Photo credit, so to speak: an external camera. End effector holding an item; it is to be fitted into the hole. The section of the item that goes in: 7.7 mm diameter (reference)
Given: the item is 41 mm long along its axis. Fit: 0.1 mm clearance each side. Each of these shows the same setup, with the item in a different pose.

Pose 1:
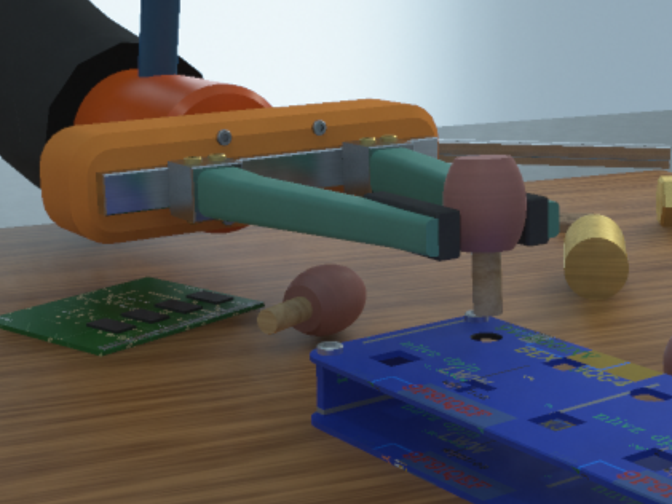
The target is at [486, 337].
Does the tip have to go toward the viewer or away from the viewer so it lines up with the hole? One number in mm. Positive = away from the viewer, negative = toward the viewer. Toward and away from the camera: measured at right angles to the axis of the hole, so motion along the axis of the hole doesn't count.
1.4

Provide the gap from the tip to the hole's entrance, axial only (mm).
6.6

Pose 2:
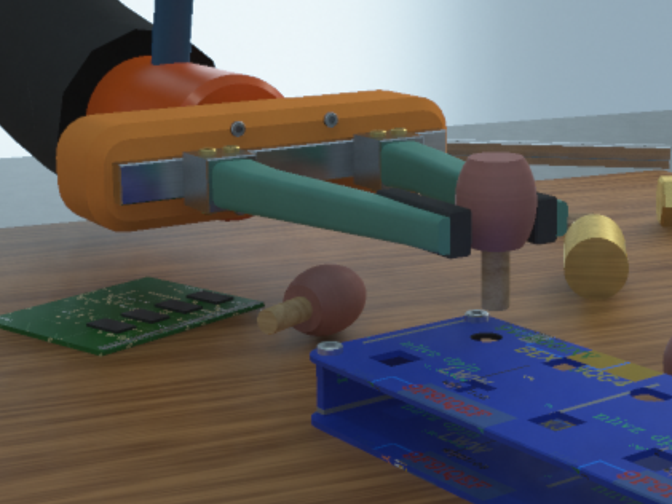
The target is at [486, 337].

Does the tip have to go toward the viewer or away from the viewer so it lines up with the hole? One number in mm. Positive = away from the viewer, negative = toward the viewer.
-10.7

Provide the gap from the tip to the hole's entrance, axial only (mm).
5.1
